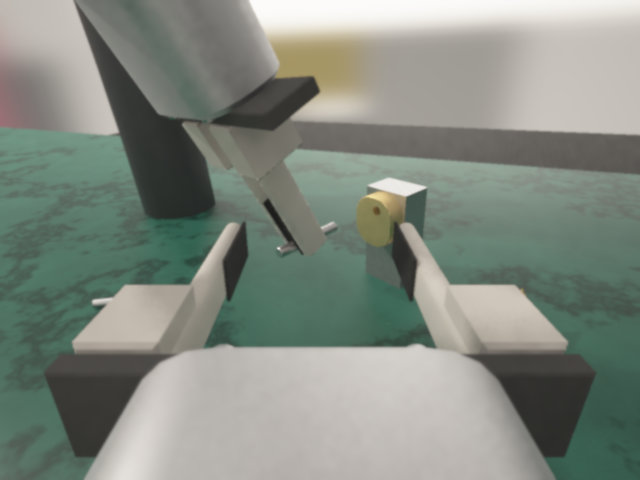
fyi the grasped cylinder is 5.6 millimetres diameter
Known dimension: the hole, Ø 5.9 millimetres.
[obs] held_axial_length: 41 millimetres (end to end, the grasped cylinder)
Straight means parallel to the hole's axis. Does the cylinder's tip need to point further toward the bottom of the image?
Yes
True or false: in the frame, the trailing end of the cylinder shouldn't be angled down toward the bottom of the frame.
True
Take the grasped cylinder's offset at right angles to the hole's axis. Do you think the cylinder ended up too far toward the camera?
No
